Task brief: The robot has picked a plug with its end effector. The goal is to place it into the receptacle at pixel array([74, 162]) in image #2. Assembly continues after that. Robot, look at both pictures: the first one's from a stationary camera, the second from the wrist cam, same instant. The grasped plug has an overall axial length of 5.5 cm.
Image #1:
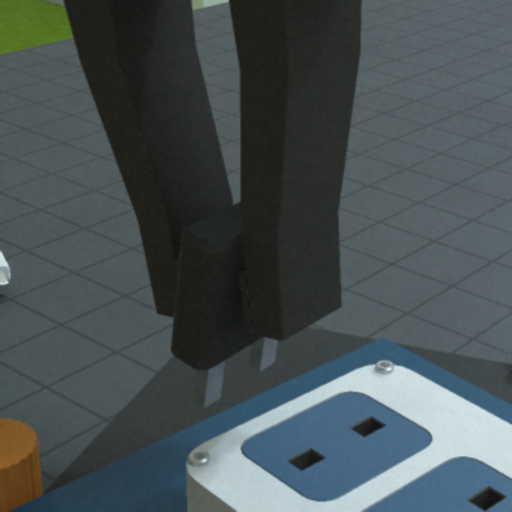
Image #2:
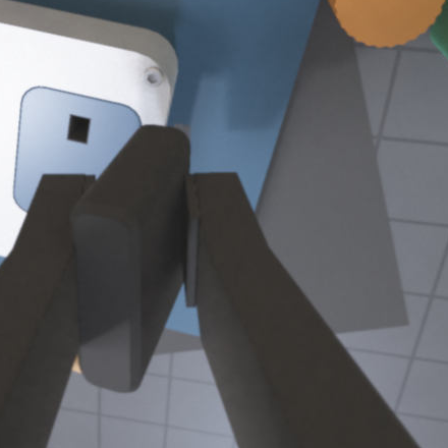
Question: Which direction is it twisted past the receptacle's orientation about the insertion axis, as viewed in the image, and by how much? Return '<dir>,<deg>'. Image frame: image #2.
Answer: counterclockwise,10.0
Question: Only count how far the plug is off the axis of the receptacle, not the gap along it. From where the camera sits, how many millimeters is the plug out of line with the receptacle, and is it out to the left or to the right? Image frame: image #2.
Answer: 29 mm, to the right
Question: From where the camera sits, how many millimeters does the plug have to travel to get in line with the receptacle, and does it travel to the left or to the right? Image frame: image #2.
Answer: 29 mm, to the left
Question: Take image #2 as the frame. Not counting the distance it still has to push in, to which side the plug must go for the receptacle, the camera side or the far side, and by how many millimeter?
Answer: To the far side, 14 mm.
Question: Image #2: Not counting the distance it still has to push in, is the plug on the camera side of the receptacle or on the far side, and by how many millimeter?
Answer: On the camera side, 14 mm.
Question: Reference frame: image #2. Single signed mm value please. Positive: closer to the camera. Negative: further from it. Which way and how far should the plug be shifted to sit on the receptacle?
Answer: -14
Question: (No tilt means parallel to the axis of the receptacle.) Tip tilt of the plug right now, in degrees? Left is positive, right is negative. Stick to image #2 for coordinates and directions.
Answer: -10.0°
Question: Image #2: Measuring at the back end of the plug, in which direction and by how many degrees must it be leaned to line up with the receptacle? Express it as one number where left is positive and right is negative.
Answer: -10.0°
